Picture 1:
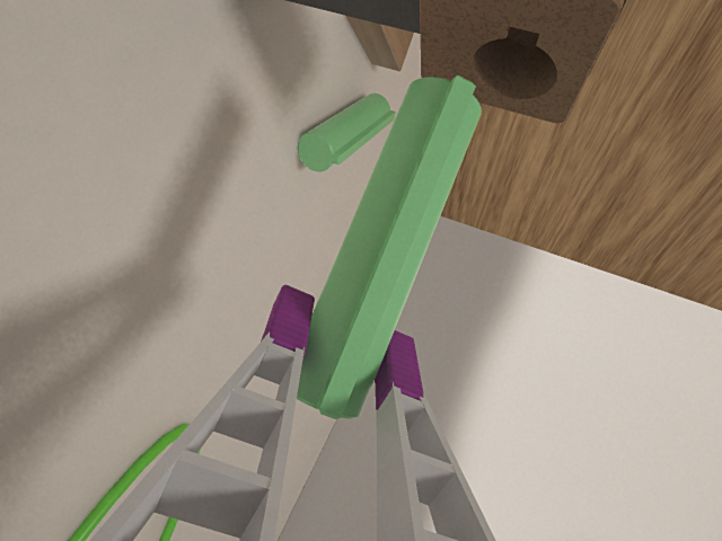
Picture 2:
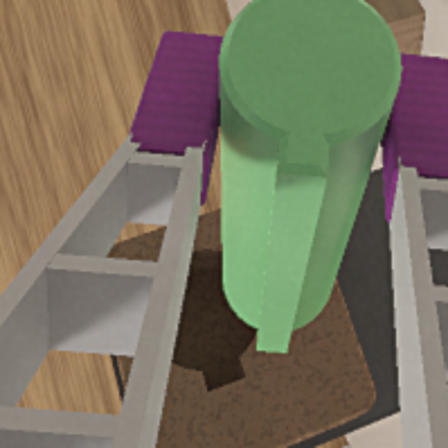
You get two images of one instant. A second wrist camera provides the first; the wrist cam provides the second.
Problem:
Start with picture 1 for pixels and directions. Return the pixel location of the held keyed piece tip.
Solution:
(445, 99)
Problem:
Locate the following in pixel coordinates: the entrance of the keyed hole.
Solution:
(513, 71)
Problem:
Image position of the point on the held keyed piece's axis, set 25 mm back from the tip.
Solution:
(410, 183)
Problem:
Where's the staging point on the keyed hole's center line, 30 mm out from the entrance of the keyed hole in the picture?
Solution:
(474, 167)
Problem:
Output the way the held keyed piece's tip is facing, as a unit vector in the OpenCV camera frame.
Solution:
[0.38, -0.92, 0.11]
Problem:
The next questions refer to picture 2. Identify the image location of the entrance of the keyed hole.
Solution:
(204, 308)
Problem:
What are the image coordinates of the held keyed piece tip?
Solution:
(278, 275)
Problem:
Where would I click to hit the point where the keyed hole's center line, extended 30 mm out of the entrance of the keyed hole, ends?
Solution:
(204, 276)
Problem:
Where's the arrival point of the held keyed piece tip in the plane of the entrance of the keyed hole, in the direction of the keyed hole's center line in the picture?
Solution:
(273, 290)
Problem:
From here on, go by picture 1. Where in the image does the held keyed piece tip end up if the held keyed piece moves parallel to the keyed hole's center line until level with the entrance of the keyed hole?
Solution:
(464, 55)
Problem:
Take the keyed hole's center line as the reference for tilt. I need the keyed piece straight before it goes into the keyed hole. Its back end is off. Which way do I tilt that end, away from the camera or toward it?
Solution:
Toward the camera.
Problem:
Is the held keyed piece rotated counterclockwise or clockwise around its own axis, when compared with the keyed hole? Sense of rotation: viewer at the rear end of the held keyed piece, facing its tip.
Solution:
clockwise
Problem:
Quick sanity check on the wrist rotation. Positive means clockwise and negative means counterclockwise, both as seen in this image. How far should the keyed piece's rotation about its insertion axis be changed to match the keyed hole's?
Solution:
-24°
